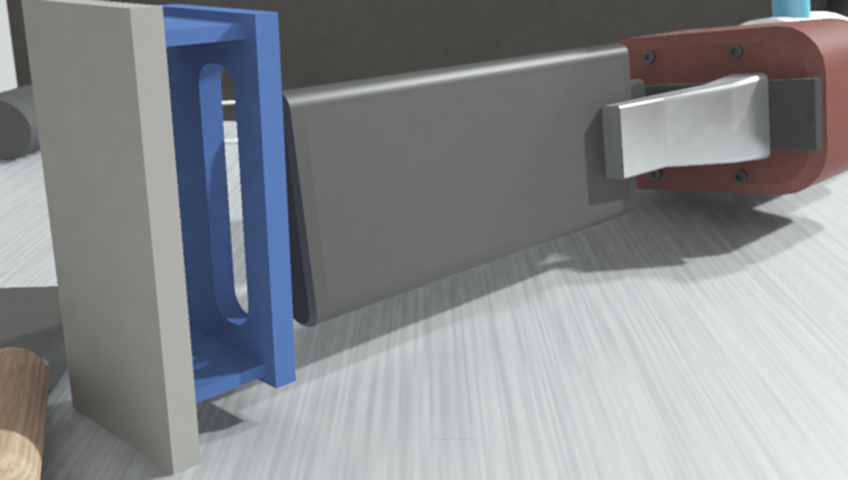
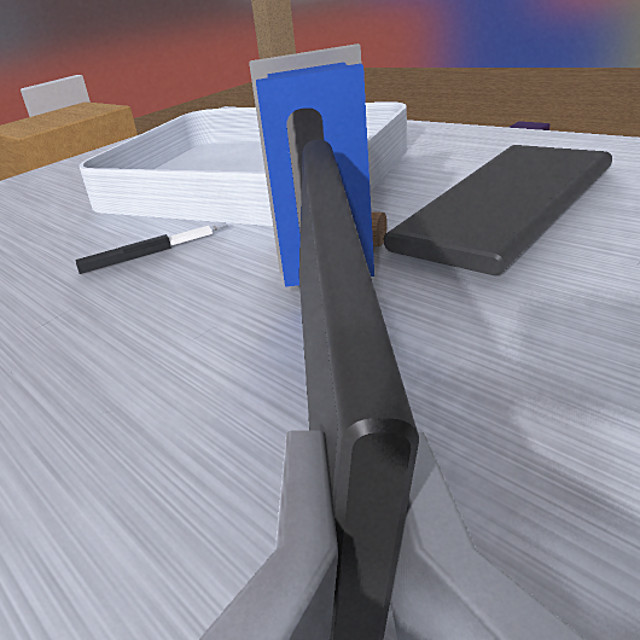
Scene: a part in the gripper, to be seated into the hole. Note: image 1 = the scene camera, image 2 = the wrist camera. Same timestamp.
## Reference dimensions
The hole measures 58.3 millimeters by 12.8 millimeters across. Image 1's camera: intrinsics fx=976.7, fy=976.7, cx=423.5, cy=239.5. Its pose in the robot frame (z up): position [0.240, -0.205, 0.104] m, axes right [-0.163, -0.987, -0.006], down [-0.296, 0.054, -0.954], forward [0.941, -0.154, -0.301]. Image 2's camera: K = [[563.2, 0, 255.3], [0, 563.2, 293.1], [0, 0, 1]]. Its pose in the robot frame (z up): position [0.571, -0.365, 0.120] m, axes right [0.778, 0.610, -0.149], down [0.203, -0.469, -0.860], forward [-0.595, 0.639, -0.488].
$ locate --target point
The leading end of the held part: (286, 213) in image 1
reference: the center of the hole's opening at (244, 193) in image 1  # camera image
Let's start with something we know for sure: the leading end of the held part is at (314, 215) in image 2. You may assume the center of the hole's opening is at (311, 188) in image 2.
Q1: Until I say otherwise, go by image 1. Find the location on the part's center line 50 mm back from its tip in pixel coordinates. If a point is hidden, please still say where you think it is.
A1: (435, 175)
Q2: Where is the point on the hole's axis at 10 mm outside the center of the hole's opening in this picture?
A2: (280, 185)
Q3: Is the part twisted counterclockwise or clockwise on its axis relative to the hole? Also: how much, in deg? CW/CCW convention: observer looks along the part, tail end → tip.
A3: Clockwise, 8°
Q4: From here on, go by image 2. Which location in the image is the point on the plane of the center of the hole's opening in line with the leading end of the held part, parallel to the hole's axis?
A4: (312, 205)
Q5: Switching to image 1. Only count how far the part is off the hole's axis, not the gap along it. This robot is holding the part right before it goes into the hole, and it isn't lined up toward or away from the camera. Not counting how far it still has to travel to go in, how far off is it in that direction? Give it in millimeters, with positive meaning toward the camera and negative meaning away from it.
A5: -1.9 mm
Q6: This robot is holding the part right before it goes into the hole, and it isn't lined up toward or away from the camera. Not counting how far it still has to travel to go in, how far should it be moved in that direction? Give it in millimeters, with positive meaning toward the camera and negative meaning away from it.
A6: +1.9 mm
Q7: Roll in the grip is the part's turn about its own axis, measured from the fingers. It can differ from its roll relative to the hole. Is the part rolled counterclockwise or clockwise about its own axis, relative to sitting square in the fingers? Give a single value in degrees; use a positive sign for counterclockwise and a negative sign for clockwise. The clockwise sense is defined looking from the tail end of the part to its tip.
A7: 0
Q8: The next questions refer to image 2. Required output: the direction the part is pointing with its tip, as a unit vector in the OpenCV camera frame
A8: [0.03, -0.50, 0.87]
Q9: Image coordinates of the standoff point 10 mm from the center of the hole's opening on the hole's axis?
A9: (313, 197)
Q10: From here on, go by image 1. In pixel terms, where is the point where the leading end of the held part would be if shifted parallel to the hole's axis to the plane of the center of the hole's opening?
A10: (247, 223)
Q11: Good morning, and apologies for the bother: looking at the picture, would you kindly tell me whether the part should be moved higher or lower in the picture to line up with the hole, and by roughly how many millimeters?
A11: Higher, by 6.5 mm
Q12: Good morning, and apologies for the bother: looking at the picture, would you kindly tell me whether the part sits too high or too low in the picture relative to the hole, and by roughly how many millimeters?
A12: Too low, by 6.5 mm
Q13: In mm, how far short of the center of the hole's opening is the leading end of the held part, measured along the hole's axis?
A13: 10.9 mm
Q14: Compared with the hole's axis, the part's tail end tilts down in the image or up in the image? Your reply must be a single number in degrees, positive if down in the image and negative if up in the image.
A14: 0
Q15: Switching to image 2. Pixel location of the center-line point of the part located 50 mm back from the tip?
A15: (324, 282)
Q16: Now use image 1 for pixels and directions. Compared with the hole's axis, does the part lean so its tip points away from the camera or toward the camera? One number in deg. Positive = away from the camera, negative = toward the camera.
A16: 0
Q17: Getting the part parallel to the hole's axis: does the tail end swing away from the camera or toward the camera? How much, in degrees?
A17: 0°
